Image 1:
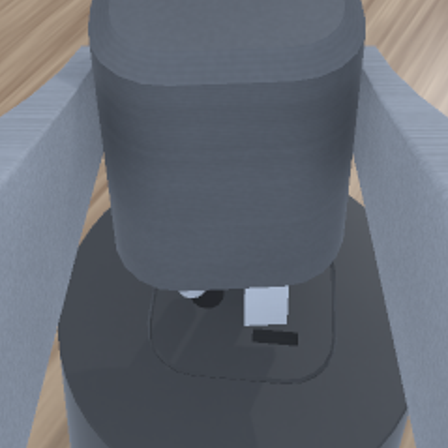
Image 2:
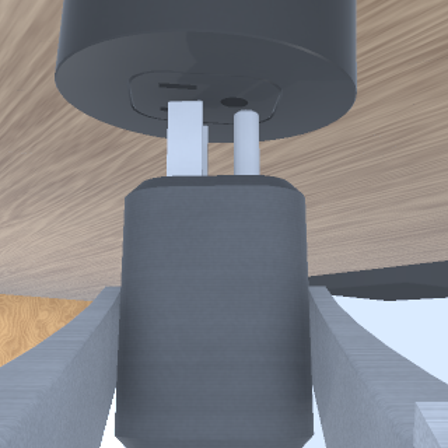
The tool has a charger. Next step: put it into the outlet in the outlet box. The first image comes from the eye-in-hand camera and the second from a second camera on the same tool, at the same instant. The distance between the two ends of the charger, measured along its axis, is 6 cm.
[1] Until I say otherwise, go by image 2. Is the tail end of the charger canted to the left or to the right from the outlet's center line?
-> Right
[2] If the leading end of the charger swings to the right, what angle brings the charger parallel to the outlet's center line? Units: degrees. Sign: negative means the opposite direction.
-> +2.5
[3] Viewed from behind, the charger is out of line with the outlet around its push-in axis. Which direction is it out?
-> Counterclockwise
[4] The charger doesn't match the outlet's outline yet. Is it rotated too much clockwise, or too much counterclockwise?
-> It's rotated too much counterclockwise.
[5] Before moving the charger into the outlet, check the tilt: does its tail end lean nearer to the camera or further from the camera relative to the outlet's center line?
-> Nearer
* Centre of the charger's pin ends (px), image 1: (229, 283)
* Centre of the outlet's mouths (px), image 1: (244, 295)
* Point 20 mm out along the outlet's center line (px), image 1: (250, 214)
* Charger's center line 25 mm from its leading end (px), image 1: (228, 182)
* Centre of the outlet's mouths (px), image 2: (204, 100)
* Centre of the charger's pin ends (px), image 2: (215, 113)
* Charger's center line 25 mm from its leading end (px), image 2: (215, 241)
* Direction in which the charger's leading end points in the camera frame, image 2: [0.00, -0.95, 0.30]
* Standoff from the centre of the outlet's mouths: 2.5 mm
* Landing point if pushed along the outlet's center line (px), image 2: (216, 101)
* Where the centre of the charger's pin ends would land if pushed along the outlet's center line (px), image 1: (229, 293)
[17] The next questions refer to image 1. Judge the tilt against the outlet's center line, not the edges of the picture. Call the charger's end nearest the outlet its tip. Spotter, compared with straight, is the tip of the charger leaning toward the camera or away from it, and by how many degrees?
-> Away from the camera, 2.2°
